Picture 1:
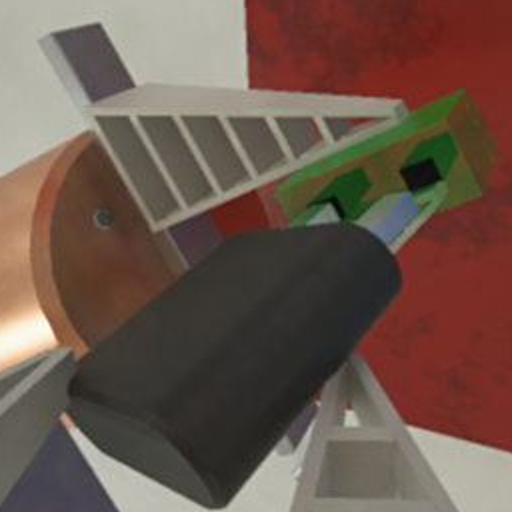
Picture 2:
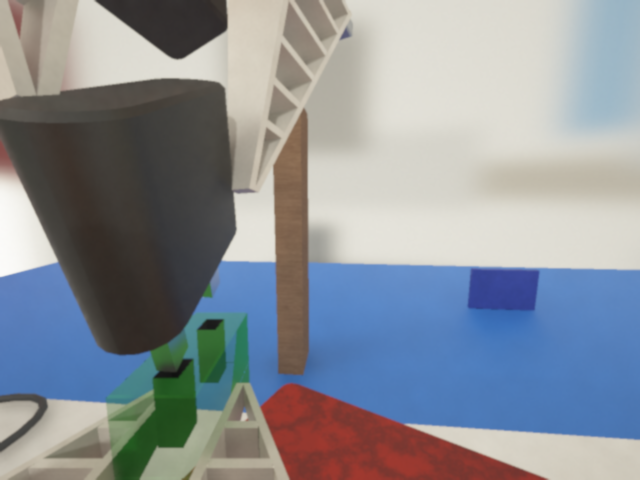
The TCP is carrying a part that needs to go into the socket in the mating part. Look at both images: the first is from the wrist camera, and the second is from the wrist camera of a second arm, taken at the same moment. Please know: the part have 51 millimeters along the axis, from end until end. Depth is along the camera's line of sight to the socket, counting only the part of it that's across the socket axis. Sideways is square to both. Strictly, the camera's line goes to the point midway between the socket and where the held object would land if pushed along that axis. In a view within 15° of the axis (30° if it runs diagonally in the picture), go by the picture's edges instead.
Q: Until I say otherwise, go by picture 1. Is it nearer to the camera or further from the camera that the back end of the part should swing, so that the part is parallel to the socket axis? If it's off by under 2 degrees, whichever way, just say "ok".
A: nearer

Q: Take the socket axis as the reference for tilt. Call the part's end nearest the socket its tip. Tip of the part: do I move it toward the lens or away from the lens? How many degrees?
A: Away from the lens, 23°

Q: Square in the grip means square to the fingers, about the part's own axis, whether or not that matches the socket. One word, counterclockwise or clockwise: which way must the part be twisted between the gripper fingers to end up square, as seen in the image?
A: clockwise

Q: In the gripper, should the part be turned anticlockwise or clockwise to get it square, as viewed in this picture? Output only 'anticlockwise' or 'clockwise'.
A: clockwise

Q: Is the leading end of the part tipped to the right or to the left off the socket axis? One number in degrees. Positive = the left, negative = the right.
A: -7

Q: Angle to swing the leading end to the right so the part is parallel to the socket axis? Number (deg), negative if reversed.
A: -7

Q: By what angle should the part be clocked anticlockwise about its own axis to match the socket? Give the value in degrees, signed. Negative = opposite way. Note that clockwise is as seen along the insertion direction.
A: +1
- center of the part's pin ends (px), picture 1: [362, 206]
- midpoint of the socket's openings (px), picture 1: [372, 194]
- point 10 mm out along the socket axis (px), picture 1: [354, 217]
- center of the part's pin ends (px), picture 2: [193, 320]
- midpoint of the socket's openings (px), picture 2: [195, 342]
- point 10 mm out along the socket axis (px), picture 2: [192, 303]
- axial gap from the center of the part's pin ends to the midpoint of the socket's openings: 5.7 mm
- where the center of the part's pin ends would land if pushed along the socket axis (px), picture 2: [195, 342]
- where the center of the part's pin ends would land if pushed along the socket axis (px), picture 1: [372, 193]
